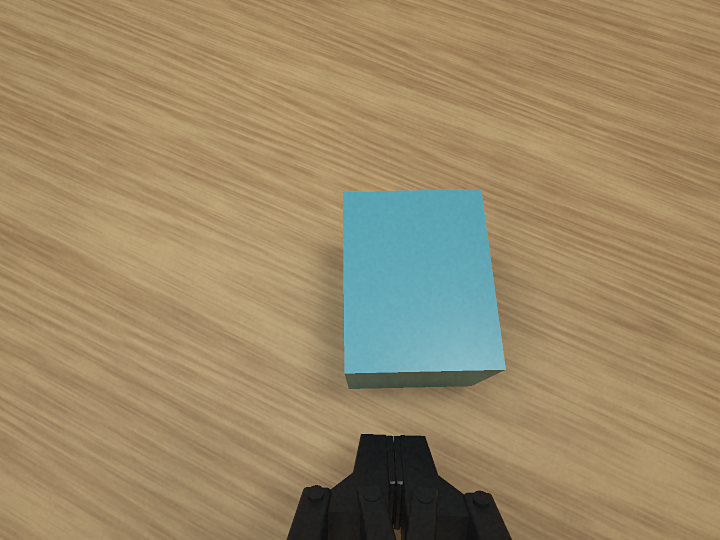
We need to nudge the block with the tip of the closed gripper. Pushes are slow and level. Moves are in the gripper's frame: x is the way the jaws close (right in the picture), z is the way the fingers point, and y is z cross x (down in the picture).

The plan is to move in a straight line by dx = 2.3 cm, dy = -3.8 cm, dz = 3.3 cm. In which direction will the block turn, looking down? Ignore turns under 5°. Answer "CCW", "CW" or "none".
CCW
